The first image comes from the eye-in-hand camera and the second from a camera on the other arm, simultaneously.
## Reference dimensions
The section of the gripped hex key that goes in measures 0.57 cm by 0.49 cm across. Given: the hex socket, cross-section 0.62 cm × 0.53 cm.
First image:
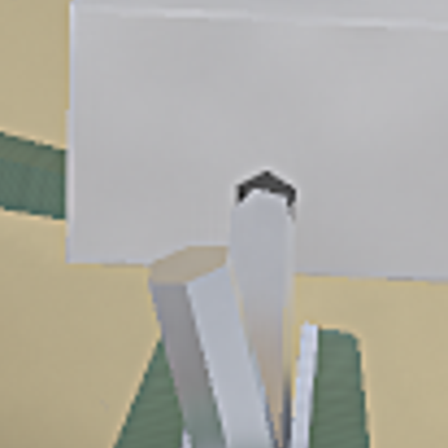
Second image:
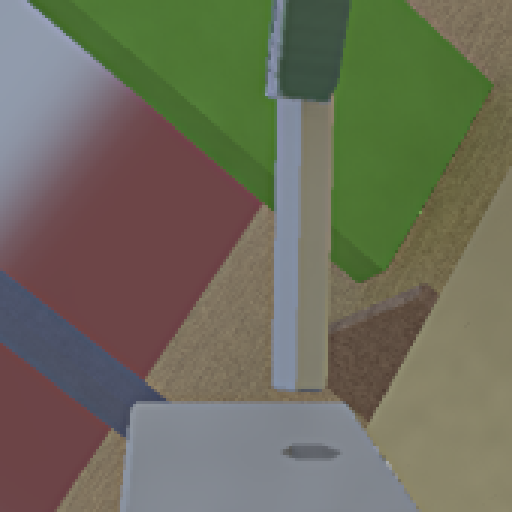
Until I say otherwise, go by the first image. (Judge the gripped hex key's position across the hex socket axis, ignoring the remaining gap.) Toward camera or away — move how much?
1.2 mm away from the camera.
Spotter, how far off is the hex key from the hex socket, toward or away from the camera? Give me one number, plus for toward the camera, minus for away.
+1.2 mm
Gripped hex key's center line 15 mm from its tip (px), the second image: (303, 229)
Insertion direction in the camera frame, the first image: [0.04, -0.18, 0.98]
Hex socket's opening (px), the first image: (265, 202)
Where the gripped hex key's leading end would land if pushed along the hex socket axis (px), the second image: (298, 452)
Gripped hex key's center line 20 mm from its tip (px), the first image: (257, 318)
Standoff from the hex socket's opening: 6.3 mm
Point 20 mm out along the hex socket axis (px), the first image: (251, 296)
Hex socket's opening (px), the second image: (311, 452)
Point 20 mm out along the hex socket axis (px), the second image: (316, 243)
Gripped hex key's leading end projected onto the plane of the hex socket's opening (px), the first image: (266, 190)
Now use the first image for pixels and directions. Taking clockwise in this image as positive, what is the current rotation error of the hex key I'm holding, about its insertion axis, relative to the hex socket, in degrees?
-15°
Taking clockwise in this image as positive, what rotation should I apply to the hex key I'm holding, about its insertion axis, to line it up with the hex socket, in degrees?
+15°
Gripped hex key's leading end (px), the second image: (299, 387)
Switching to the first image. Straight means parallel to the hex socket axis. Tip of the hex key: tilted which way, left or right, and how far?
2° to the left
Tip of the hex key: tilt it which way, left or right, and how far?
2° to the right
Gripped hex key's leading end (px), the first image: (262, 216)
